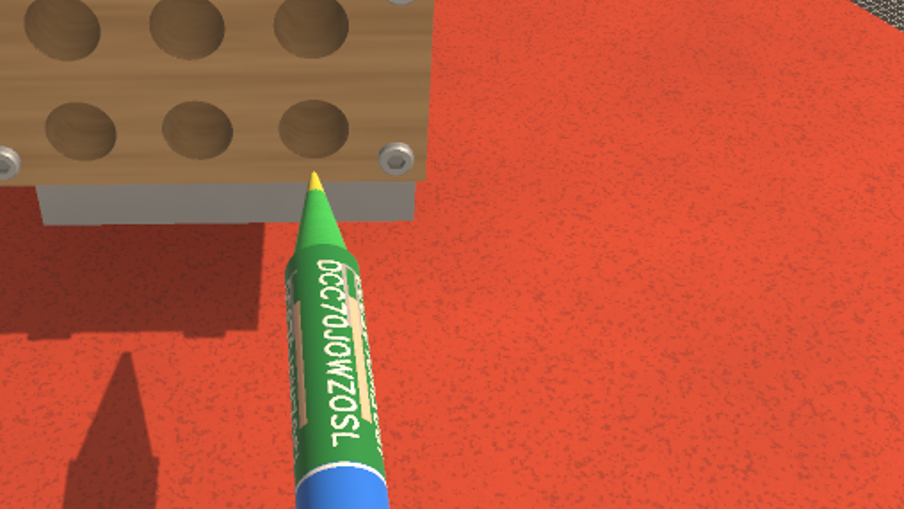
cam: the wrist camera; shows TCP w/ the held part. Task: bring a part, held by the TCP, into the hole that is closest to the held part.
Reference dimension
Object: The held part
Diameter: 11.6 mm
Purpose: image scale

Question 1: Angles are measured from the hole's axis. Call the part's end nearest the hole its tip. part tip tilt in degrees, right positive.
-3

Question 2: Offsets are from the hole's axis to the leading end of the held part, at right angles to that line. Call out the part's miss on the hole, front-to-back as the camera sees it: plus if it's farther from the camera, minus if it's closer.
+6 mm

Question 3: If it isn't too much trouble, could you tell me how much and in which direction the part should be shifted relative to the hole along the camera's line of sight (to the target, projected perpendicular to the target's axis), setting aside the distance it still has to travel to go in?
6 mm toward the camera
